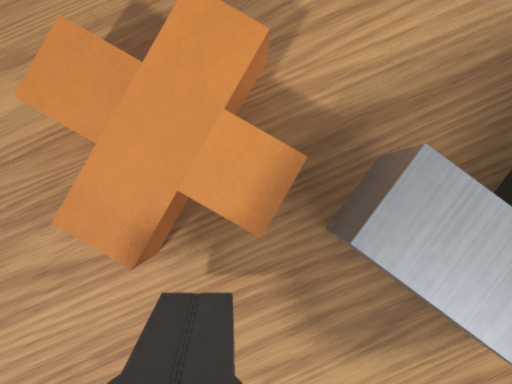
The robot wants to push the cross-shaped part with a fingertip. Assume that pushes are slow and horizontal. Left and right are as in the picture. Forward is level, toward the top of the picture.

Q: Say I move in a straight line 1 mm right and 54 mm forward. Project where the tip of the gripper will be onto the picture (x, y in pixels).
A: (200, 114)

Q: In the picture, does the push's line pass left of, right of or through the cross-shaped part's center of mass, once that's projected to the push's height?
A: Right of it

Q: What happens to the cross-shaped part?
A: It slides, and turns counterclockwise by about 20° (seen from above).

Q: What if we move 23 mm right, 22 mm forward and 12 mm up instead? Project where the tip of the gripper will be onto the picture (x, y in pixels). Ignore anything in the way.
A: (284, 234)
